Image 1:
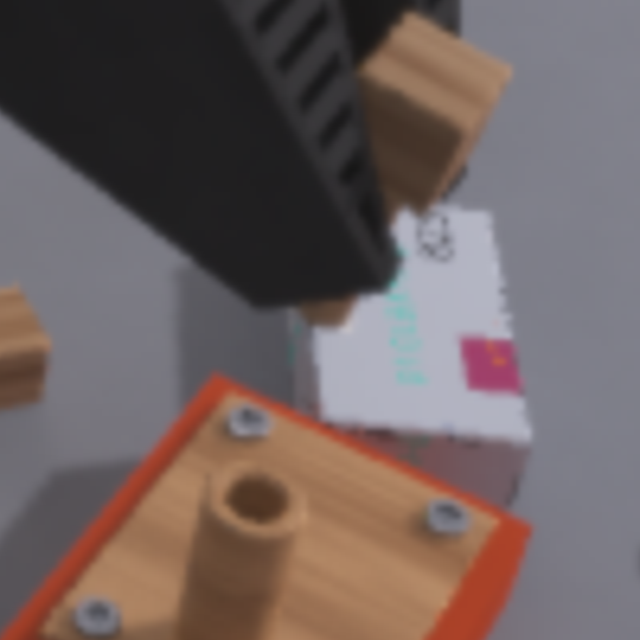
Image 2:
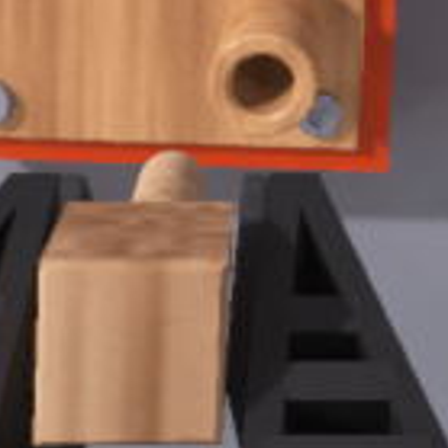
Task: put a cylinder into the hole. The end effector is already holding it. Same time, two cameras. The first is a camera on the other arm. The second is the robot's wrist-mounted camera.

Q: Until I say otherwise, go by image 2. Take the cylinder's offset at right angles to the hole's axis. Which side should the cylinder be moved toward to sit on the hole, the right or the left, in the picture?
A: right

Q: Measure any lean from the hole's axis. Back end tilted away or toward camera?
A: toward

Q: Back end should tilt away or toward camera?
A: away

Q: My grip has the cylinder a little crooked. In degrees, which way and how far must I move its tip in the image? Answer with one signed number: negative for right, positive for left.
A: -1.8°

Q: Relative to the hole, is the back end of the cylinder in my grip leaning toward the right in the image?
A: Yes
